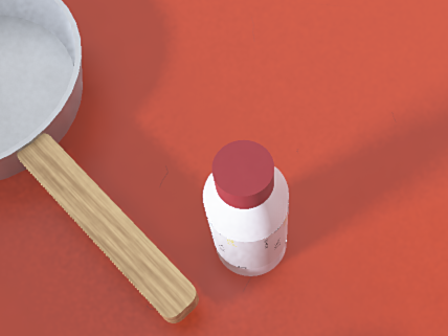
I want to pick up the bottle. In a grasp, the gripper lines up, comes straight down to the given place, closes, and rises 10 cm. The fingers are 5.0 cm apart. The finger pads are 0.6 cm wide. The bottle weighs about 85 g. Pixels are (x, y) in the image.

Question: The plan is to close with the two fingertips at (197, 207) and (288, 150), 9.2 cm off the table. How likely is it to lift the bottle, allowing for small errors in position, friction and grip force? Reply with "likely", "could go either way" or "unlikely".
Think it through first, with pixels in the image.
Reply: Way in: clear.
The fingers overlap it by 0.9 cm from their tips.
Width at the pads: 2.7 cm
Once gripped, the pads press on it head-on.
Weight: about 85 g
Center of mass: (248, 214), 0.1 cm horizontally from the middle of where it's gripped
The pads can hold that.
Answer: likely
